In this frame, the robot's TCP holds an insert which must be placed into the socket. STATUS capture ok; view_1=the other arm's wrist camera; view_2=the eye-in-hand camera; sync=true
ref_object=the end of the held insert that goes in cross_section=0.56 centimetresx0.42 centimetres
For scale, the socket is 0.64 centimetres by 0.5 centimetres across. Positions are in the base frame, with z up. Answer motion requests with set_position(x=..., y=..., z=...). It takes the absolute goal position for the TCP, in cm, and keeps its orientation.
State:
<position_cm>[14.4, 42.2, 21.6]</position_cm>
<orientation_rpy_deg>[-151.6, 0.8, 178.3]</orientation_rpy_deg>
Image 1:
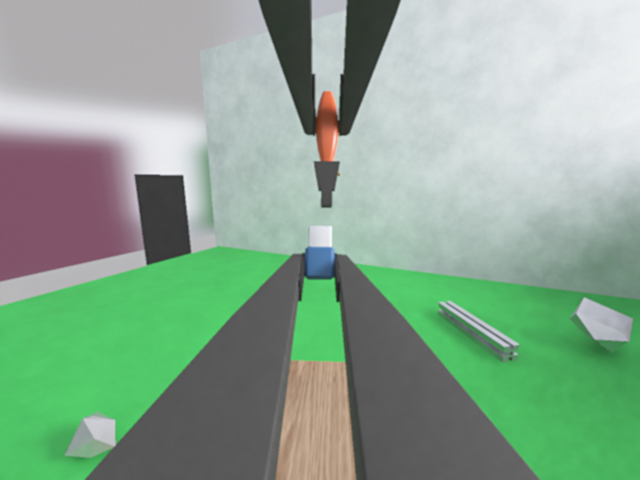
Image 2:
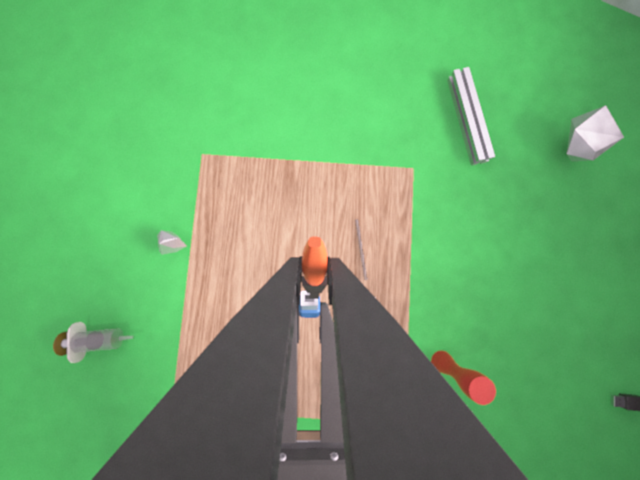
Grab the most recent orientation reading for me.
[-151.6, 0.8, 178.3]
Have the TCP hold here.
set_position(x=14.4, y=42.2, z=21.6)
